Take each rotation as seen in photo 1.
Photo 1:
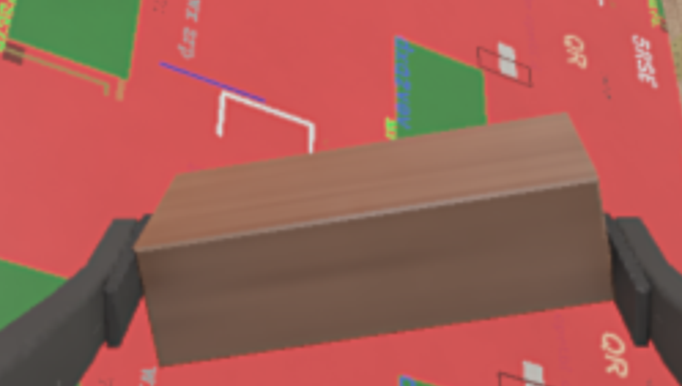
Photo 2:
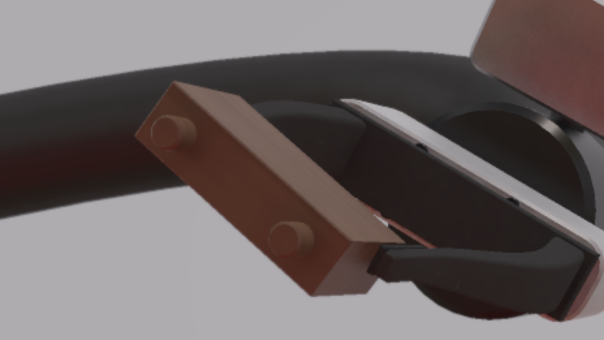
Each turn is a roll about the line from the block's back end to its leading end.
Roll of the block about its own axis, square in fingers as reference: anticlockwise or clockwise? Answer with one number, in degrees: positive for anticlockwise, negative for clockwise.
9.4

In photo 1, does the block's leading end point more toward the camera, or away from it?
Away

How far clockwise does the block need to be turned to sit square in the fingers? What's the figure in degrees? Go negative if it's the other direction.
9.4
